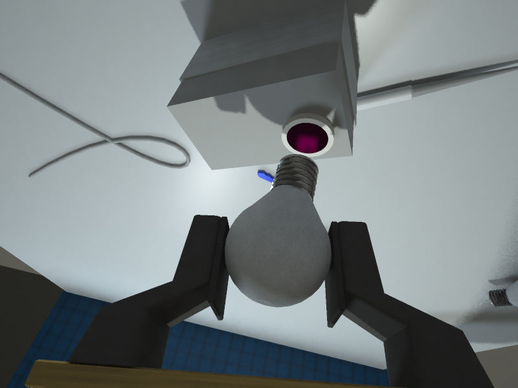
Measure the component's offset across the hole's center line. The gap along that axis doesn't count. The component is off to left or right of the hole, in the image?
Left

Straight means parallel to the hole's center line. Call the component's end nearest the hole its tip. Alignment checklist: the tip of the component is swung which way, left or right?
right

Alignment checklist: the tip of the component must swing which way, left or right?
left
